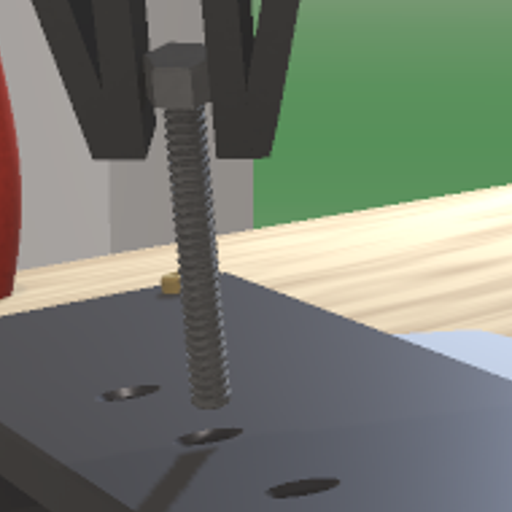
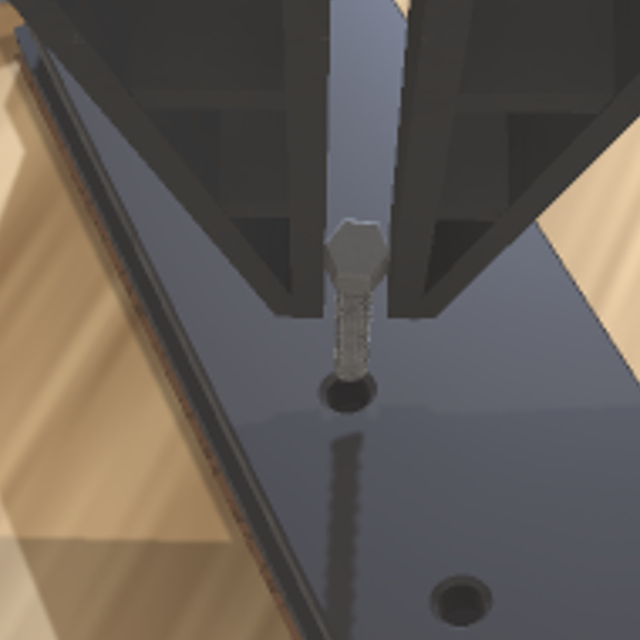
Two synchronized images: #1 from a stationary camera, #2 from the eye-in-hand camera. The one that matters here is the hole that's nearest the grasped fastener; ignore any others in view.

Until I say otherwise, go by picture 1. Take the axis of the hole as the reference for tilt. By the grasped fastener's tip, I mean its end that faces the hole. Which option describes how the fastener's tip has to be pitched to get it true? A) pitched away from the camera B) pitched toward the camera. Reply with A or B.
B

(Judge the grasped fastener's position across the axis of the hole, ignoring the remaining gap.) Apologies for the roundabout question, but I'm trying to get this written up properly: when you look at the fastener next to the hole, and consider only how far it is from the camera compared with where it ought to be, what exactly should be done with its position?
Move it closer to the camera

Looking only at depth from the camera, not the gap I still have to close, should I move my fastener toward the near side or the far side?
Toward the near side.

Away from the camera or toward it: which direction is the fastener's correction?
Toward the camera.

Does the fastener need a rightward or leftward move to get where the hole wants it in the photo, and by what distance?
Leftward, 1 mm

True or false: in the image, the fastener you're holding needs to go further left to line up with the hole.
True

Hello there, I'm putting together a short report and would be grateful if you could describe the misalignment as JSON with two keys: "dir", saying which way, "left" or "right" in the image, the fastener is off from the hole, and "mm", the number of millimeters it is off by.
{"dir": "right", "mm": 1}

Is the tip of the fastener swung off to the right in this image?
No.

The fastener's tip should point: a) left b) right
b

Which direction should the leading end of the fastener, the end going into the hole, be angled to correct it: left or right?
right
